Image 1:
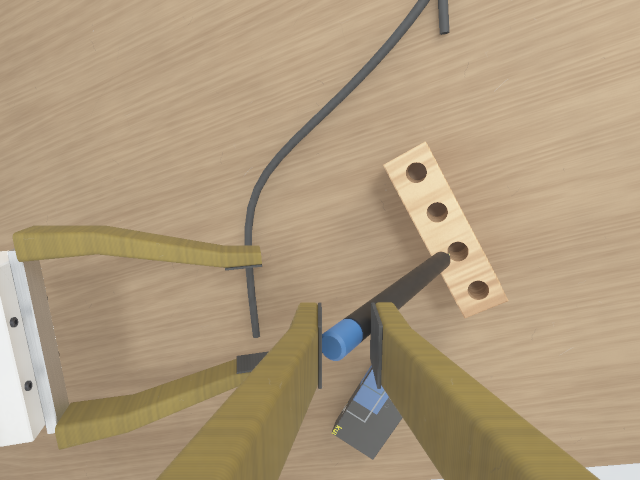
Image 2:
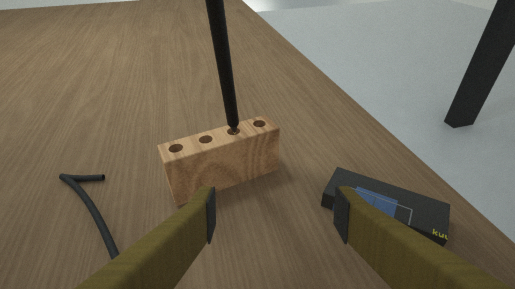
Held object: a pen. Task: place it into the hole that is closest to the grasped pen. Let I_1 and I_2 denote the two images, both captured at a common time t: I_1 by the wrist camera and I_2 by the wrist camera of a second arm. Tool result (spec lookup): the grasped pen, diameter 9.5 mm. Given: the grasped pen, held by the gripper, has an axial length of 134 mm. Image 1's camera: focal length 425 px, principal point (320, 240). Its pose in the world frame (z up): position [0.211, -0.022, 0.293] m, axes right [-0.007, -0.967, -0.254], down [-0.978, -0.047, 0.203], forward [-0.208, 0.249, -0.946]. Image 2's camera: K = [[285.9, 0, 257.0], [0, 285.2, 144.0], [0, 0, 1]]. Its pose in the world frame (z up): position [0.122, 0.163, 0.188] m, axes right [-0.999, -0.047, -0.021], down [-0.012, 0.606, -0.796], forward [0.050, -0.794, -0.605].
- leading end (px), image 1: (449, 254)
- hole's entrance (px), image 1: (457, 251)
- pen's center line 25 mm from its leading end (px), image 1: (436, 264)
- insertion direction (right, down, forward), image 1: [0.25, -0.20, 0.95]
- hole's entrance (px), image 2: (233, 131)
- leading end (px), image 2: (235, 134)
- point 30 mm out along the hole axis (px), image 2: (230, 100)
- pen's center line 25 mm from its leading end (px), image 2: (231, 114)
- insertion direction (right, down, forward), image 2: [0.02, 0.80, 0.61]
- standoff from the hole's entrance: 0.3 mm
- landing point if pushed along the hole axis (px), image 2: (235, 134)
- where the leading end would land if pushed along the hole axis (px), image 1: (449, 254)
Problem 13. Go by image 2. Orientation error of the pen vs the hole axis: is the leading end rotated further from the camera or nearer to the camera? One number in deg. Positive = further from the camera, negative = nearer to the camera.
16.5
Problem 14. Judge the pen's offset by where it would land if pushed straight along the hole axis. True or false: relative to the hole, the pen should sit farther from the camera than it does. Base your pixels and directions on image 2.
True
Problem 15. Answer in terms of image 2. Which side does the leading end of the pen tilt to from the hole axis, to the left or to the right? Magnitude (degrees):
2.5° right
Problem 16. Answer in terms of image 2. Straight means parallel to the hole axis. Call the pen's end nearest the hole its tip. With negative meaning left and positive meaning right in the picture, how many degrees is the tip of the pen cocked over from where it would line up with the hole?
2.5°
